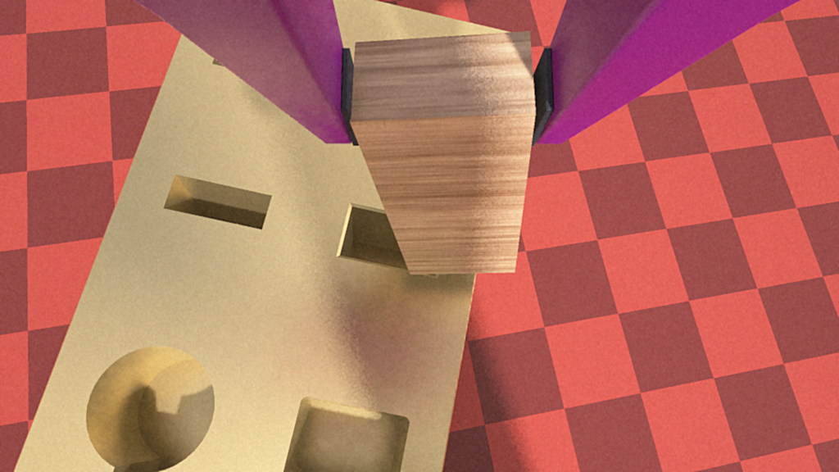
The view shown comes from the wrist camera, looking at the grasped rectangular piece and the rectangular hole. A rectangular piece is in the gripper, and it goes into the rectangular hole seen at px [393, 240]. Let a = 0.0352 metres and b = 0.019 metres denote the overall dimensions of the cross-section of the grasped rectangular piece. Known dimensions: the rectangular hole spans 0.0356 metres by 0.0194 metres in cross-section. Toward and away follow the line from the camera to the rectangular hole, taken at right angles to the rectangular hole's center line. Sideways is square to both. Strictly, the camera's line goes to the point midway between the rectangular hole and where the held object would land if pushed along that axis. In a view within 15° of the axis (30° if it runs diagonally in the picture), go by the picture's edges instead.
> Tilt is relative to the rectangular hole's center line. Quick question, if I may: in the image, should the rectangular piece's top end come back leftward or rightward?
It should come back 13° rightward.
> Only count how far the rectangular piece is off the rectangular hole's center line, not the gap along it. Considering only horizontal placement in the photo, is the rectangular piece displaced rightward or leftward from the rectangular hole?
It's displaced rightward.
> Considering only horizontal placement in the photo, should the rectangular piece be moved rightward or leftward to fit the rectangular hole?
It should be moved leftward.
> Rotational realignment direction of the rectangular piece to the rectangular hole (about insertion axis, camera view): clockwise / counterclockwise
clockwise
